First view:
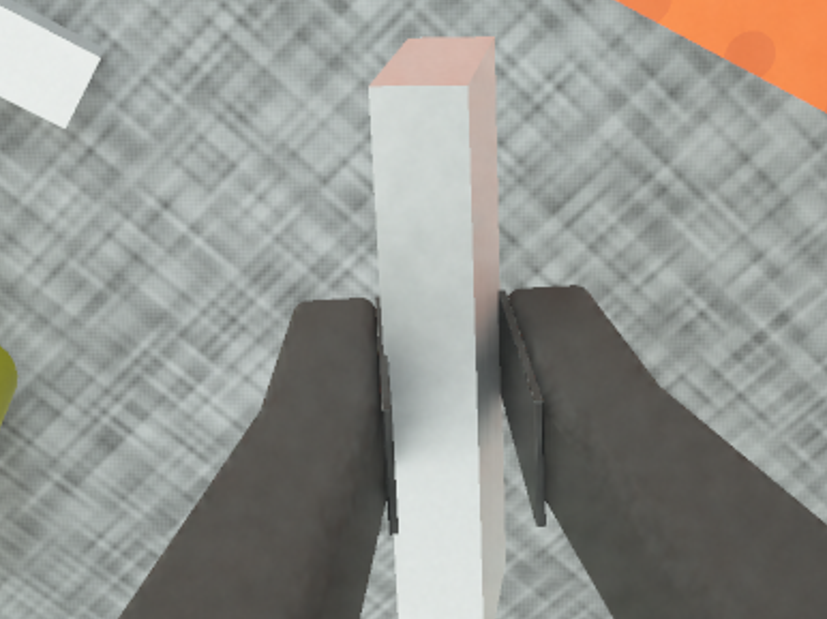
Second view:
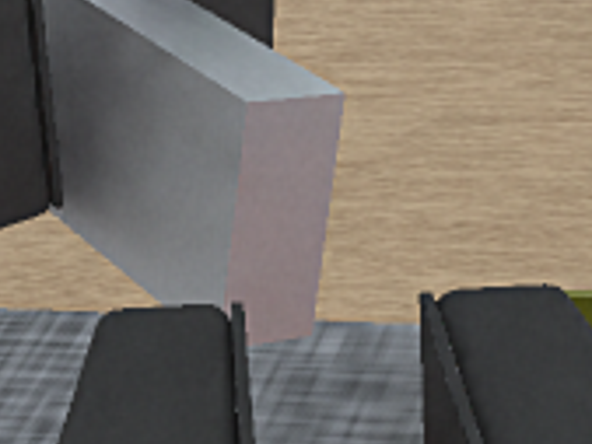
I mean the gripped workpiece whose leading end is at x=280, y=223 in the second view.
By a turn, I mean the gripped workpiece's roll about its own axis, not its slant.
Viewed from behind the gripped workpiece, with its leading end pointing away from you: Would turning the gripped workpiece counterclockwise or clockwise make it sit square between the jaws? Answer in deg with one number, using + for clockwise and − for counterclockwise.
12
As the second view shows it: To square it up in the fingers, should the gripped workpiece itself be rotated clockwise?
no
